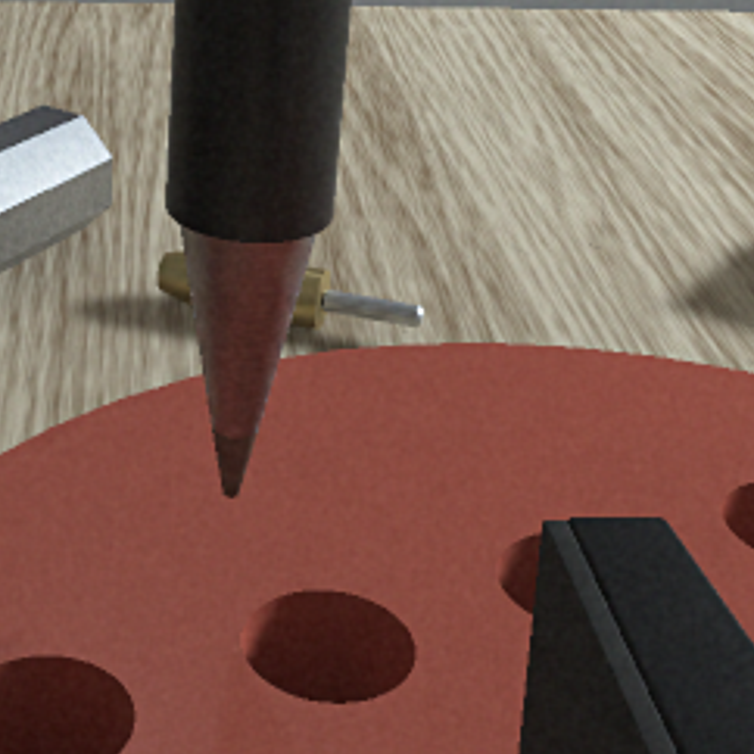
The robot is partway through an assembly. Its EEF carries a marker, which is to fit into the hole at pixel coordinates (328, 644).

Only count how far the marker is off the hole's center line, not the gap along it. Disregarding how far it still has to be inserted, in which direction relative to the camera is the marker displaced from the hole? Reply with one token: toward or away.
away
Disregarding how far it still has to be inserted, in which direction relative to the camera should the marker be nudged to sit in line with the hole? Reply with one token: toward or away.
toward
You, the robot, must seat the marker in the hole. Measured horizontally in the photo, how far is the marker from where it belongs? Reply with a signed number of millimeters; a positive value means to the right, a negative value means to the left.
-9.0 mm
